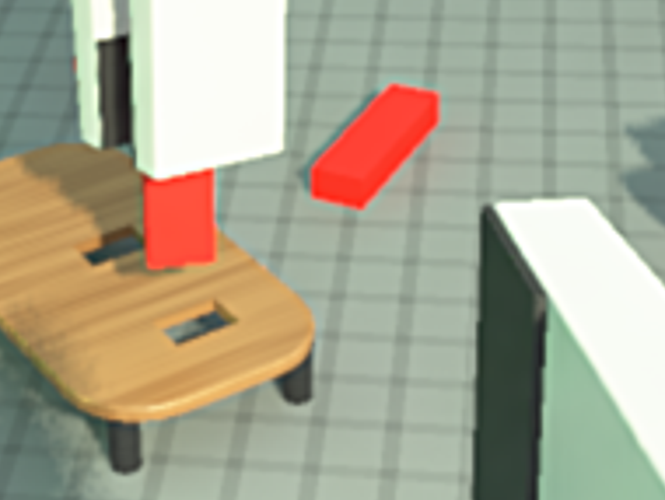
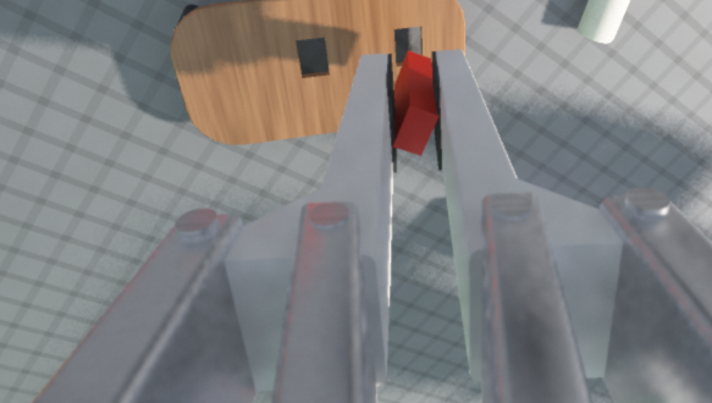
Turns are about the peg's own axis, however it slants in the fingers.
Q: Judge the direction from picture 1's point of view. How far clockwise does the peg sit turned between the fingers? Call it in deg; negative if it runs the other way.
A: 23
